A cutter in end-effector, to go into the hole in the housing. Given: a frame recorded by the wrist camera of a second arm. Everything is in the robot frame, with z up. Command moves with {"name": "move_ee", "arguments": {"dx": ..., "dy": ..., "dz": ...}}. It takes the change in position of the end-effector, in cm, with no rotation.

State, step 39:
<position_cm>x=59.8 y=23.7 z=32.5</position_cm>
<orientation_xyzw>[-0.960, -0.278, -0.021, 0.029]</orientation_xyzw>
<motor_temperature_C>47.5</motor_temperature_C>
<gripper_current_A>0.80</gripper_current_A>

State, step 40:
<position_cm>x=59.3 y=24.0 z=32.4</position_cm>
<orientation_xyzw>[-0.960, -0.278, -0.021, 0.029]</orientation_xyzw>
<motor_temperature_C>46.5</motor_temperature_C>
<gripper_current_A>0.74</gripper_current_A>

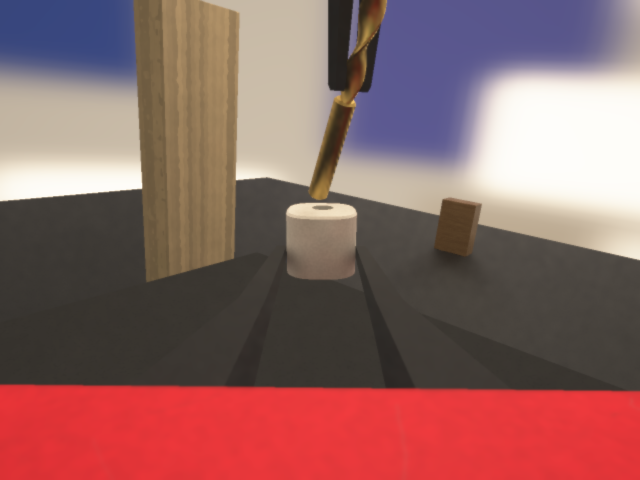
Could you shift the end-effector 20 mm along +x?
{"name": "move_ee", "arguments": {"dx": 2.0, "dy": 0.0, "dz": 0.0}}
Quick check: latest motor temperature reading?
46.5 C
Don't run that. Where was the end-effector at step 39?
x=59.8 y=23.7 z=32.5
